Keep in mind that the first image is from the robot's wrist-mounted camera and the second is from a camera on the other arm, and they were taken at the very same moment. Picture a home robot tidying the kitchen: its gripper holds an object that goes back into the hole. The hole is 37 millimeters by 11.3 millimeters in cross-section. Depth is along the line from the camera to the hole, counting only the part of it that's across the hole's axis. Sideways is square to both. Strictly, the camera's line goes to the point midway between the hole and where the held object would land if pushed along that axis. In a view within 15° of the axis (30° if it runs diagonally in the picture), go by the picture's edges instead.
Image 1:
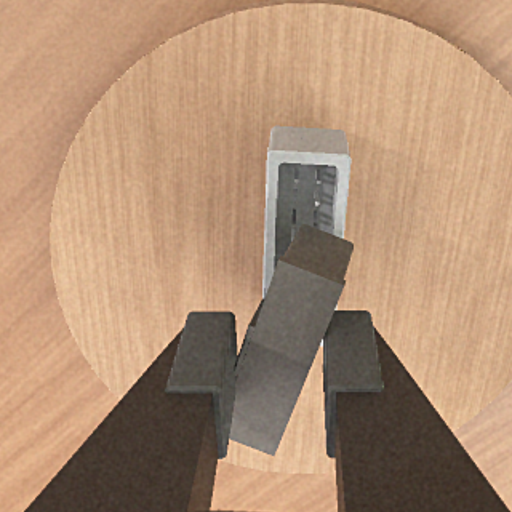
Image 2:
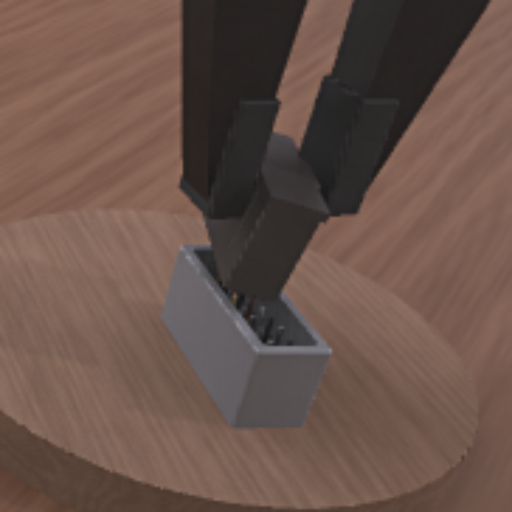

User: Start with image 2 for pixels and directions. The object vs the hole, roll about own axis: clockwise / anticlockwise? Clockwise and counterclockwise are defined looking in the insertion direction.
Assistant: clockwise

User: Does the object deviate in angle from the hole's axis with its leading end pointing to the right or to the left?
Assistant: left

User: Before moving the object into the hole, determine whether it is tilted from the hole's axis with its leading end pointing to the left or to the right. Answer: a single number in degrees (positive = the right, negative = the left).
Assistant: -9

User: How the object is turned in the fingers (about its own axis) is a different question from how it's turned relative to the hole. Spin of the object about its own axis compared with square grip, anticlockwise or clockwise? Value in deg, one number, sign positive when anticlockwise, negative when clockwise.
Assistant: -19

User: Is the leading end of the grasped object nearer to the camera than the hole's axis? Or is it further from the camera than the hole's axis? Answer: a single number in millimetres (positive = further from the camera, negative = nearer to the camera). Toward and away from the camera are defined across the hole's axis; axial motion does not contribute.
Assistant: +9.4

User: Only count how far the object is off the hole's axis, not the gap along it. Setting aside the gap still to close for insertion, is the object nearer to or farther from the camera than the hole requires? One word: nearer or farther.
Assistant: farther

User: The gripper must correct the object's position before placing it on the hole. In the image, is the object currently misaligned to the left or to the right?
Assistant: To the left

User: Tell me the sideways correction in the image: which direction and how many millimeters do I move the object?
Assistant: Right, 5.3 mm
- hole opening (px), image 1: (302, 257)
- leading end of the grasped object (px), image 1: (298, 313)
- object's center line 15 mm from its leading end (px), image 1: (282, 349)
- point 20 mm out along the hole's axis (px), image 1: (302, 304)
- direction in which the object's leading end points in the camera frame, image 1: [0.17, -0.47, 0.87]
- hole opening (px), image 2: (251, 293)
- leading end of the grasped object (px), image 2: (235, 253)
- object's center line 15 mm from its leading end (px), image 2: (268, 190)
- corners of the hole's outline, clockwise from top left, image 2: (191, 248), (240, 249), (319, 345), (263, 345)
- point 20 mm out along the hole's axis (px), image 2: (280, 205)
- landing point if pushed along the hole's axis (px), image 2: (231, 266)
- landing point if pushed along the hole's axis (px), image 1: (298, 305)
